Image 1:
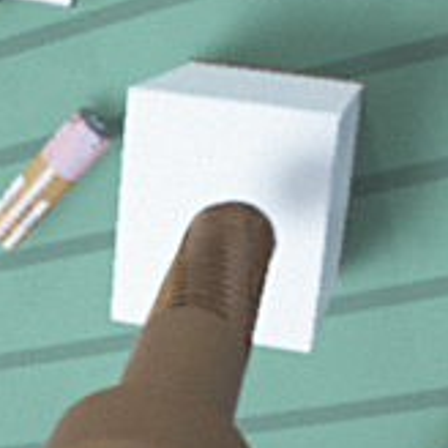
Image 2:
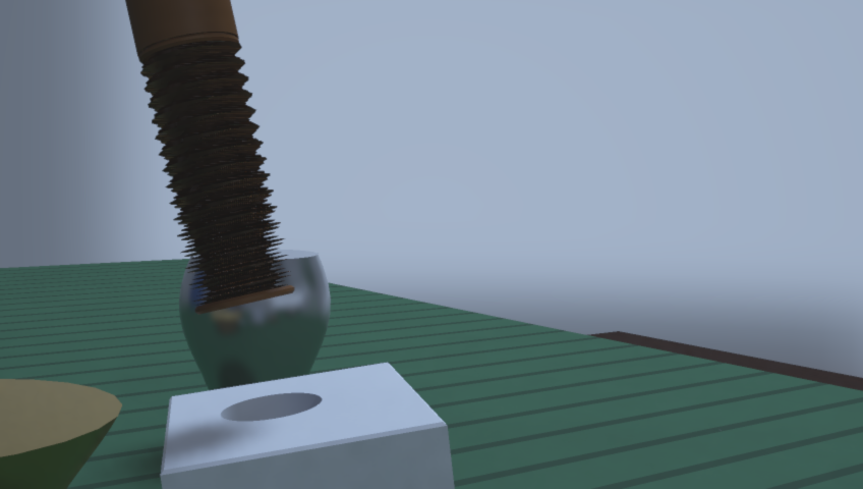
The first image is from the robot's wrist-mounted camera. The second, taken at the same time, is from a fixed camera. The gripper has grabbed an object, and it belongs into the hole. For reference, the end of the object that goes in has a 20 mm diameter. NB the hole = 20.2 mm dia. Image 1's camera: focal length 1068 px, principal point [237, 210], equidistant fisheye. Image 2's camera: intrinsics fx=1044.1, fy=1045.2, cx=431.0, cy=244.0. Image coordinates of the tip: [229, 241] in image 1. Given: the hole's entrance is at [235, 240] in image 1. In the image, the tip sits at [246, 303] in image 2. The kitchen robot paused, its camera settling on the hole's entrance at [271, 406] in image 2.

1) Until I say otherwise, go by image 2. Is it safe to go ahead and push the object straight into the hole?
No. Swing the object's back end 5.0° right and 7.8° to the near side, pivoting on its tip. Shift the object 2.2 mm right and 6.1 mm to the far side. Then guide it straight in.
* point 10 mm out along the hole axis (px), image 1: [226, 252]
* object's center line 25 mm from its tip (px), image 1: [211, 293]
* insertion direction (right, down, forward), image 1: [0.19, -0.23, 0.95]
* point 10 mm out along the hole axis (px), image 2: [265, 357]
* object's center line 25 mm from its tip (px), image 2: [217, 176]
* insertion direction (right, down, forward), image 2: [0.11, 0.99, 0.10]
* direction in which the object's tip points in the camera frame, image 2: [0.22, 0.98, -0.02]
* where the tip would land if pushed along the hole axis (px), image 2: [261, 415]
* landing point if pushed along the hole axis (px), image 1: [248, 217]
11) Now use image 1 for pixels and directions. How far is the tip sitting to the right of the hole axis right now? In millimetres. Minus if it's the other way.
3.0
